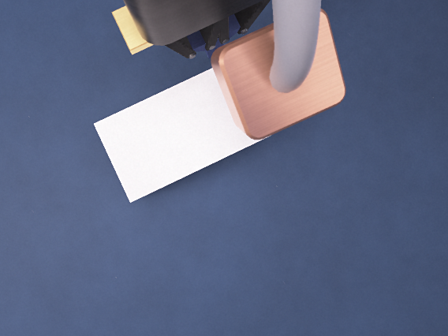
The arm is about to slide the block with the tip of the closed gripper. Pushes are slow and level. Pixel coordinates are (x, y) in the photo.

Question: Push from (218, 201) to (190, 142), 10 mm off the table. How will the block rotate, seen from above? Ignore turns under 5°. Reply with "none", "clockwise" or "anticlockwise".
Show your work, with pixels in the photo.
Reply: In the photo, it goes mostly up.
The center of mass is at (185, 132).
The push's line passes through the center of mass.
Pushing up, through the center of mass, slides it with almost no turn.
Answer: none
